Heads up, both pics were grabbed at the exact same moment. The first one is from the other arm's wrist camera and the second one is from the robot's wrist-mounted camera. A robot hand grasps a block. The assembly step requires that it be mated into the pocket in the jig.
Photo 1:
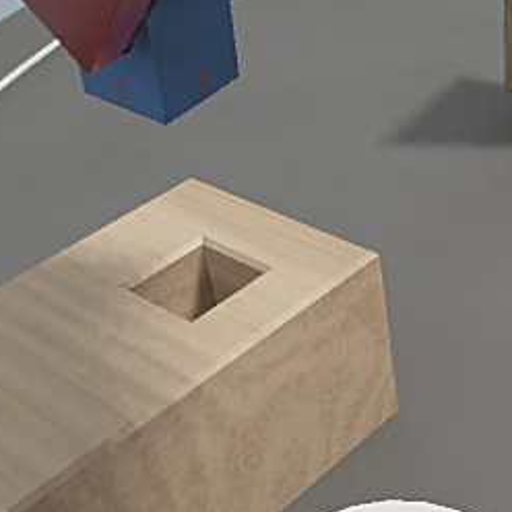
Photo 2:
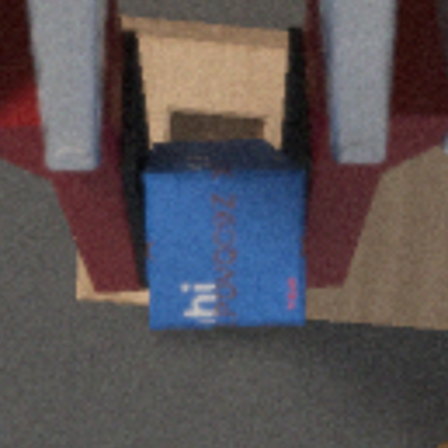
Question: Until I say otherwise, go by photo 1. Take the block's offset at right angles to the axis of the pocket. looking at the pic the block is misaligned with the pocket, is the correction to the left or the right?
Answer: to the left
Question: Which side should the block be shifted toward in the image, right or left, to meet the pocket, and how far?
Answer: Left, 2.9 mm
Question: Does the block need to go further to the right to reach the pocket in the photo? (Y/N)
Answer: N
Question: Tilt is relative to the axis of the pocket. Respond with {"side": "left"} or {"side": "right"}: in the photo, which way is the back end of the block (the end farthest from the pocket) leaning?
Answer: {"side": "right"}
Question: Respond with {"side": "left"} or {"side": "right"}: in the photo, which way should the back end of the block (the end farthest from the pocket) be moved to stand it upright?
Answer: {"side": "left"}
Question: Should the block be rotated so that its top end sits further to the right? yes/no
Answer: no
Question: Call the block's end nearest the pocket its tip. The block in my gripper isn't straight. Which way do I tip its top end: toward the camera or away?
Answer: Away from the camera.
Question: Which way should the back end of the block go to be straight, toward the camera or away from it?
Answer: Away from the camera, by 7°.
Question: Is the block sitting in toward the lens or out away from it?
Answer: in
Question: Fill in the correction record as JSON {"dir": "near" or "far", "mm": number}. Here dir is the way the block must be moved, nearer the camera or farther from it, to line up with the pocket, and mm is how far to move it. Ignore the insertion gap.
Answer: {"dir": "far", "mm": 2.3}
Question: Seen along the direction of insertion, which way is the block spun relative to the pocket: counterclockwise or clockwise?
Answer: It's spun counterclockwise.
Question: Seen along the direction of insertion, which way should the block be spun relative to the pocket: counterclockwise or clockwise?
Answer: It should be spun clockwise.
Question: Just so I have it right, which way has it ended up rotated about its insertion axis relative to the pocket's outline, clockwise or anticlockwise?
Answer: Anticlockwise
